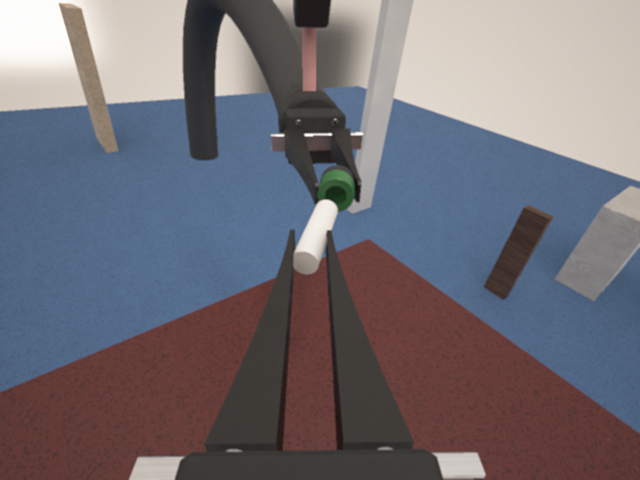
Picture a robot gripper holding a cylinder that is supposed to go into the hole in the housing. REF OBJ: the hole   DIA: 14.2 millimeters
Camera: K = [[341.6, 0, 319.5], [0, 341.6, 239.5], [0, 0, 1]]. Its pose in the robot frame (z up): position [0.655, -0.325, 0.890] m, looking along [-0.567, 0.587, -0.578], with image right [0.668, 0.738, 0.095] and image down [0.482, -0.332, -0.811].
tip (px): (326, 209)
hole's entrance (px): (335, 195)
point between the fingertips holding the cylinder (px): (310, 240)
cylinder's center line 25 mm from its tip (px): (318, 230)
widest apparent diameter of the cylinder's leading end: 22 px
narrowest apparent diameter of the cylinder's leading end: 19 px
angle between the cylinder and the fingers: 13°
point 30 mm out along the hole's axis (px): (333, 218)
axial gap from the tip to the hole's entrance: 13.1 mm
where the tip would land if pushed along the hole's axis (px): (328, 200)

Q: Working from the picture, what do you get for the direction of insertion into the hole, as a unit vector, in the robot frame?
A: [-0.68, 0.73, -0.04]

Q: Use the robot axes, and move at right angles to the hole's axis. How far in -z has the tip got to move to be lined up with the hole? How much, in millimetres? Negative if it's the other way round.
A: -4.1

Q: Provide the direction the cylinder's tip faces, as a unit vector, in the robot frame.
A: [-0.58, 0.81, -0.02]

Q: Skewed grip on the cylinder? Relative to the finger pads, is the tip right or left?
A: right

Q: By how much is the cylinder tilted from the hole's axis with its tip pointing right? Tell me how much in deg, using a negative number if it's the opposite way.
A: +7

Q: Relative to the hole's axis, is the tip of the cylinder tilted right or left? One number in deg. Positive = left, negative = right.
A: -7

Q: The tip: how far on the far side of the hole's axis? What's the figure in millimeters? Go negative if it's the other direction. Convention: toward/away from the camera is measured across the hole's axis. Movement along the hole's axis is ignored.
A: +4.2

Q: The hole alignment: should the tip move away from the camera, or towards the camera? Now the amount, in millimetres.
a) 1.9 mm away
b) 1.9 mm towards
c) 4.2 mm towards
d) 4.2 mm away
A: c
